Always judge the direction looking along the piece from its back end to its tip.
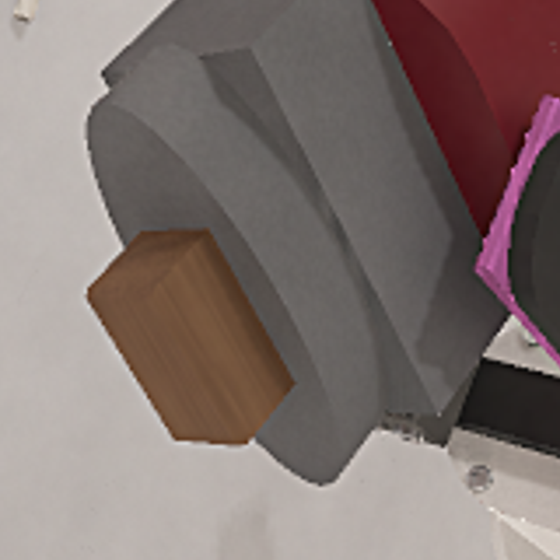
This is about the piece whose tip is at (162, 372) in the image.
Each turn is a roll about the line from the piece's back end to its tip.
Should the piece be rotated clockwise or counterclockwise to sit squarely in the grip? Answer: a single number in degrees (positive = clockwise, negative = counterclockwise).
-16

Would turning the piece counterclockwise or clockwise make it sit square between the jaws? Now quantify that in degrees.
Counterclockwise, 16 deg
